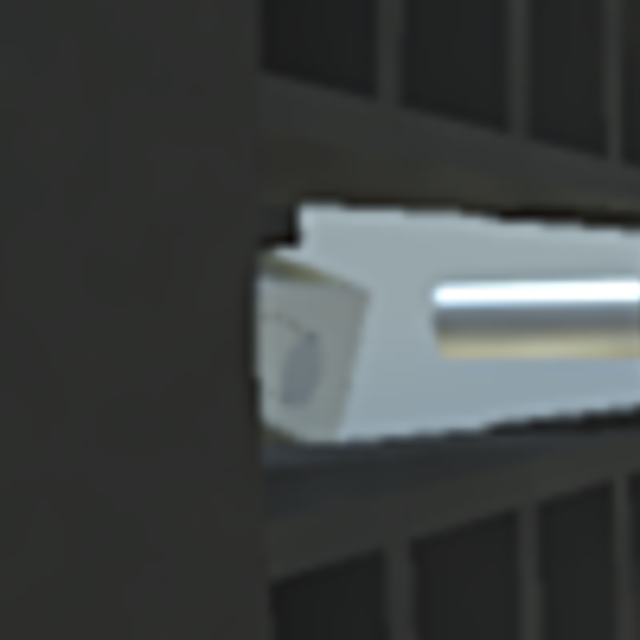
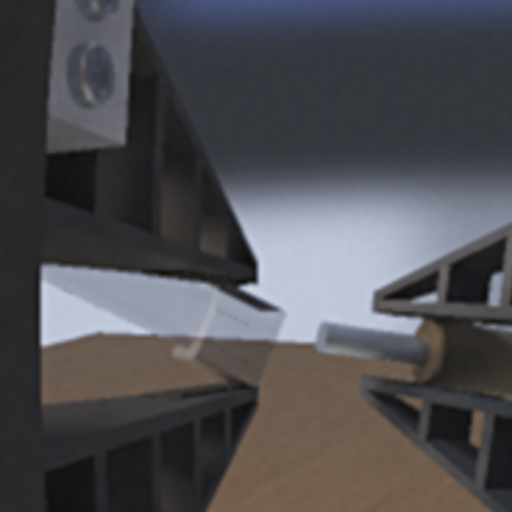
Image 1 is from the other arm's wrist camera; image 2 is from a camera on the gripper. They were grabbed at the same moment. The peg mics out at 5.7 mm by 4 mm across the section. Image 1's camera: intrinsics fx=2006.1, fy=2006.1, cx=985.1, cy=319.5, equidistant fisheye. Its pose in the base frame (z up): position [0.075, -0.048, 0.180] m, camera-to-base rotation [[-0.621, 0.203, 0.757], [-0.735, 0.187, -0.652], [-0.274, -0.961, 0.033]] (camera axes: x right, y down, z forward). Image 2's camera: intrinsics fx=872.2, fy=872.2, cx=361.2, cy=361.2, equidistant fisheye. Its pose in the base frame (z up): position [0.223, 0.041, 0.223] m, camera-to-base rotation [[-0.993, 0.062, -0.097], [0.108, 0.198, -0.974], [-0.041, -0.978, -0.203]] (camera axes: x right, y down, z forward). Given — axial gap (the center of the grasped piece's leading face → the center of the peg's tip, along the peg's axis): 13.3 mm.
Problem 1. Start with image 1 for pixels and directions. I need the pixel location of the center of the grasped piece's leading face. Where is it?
(303, 370)
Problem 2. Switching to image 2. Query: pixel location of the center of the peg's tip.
(321, 336)
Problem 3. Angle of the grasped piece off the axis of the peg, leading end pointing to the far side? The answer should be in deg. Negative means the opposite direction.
0
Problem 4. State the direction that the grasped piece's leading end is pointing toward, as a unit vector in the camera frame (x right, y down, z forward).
[0.79, 0.40, 0.47]
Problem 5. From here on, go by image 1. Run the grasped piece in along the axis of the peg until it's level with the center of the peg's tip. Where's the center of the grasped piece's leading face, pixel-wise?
(422, 370)
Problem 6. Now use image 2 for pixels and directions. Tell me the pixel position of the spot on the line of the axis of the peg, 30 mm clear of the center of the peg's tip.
(164, 314)
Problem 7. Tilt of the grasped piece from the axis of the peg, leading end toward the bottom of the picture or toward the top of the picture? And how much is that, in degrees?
Down, 17°
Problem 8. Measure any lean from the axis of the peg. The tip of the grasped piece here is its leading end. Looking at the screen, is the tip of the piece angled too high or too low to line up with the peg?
Too low
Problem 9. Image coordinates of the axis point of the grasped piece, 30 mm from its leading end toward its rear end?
(104, 273)
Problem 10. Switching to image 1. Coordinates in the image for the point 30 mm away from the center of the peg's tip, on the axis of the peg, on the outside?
(199, 327)
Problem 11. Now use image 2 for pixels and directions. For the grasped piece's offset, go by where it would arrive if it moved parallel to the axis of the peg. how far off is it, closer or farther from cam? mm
closer, 3 mm
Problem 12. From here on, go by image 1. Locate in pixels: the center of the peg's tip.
(450, 322)
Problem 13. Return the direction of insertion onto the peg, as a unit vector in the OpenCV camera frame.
[0.89, -0.02, -0.45]
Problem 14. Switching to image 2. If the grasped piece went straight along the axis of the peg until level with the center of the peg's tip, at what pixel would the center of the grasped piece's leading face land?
(326, 357)
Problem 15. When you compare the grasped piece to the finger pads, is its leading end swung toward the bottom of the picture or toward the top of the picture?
Down
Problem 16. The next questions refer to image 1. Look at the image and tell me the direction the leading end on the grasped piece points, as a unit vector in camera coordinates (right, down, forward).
[0.86, 0.28, -0.43]
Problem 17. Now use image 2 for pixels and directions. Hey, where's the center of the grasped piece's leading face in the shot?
(258, 348)
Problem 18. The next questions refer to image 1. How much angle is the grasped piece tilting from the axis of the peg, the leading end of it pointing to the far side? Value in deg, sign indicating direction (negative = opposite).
0
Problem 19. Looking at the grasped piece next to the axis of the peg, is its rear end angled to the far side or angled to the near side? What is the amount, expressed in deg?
0°
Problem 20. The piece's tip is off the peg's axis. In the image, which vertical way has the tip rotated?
Down
